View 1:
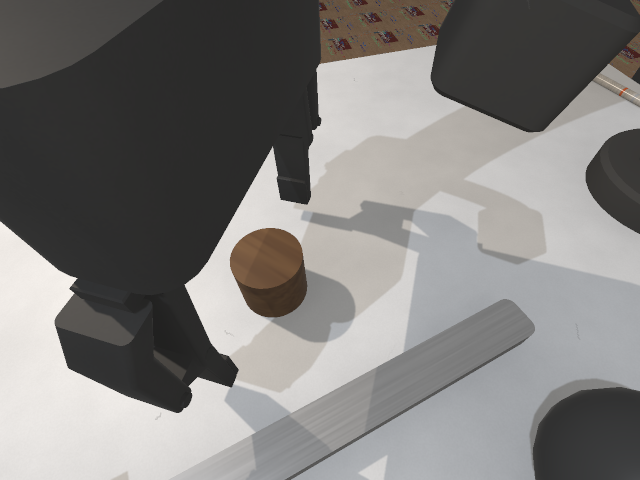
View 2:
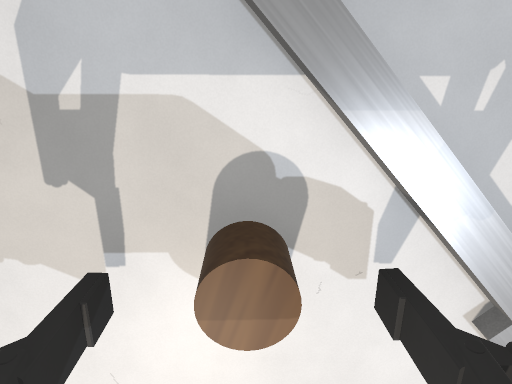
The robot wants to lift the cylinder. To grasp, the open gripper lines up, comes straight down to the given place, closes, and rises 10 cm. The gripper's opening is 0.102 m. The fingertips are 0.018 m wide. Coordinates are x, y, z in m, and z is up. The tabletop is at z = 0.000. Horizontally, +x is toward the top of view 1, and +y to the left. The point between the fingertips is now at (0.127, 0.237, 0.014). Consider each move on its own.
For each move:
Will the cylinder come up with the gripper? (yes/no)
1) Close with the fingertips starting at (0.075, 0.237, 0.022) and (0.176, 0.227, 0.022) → yes
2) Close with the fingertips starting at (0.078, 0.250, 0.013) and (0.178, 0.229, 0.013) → yes
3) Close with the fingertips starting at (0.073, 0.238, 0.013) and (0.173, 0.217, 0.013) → yes
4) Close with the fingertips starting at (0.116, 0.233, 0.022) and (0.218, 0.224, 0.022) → no
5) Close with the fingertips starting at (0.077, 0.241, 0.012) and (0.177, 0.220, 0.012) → yes
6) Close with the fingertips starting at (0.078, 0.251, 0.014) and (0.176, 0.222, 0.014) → yes
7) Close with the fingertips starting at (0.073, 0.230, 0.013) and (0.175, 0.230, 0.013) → yes
